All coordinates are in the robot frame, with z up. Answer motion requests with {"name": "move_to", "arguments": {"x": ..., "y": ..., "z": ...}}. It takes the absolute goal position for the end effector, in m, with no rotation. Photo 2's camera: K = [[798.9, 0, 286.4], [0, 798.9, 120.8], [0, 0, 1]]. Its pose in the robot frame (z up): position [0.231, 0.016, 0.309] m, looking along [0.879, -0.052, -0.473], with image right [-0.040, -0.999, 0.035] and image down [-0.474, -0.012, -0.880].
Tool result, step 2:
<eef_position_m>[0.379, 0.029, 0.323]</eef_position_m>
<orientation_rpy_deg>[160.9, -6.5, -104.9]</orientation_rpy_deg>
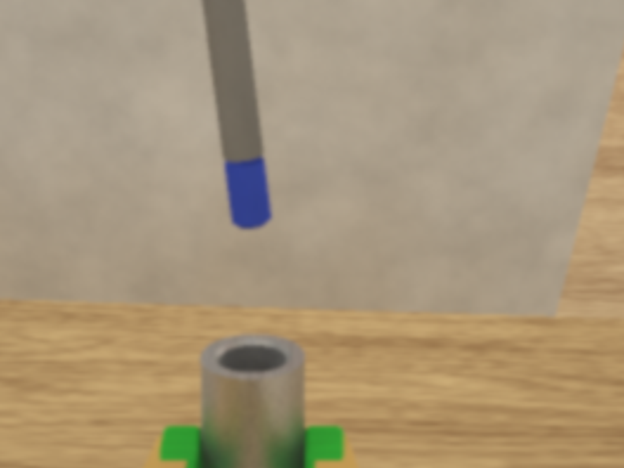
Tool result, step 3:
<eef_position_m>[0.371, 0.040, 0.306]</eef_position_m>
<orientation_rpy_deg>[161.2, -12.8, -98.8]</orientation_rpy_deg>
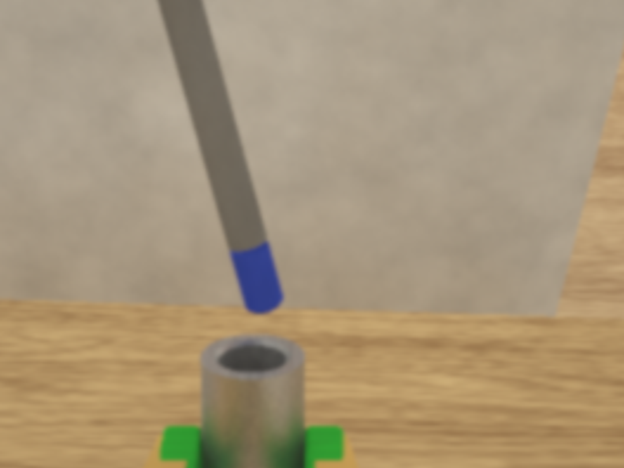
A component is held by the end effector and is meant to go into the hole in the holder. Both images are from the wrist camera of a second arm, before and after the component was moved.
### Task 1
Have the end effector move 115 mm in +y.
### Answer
{"name": "move_to", "arguments": {"x": 0.371, "y": 0.155, "z": 0.306}}
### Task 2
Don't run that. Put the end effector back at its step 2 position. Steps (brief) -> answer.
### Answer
Now at [0.371, 0.040, 0.306]
Move by [0.008, -0.011, 0.017]
x: 0.371 + 0.008 = 0.379
y: 0.040 - 0.011 = 0.029
z: 0.306 + 0.017 = 0.323
Answer: {"name": "move_to", "arguments": {"x": 0.379, "y": 0.029, "z": 0.323}}
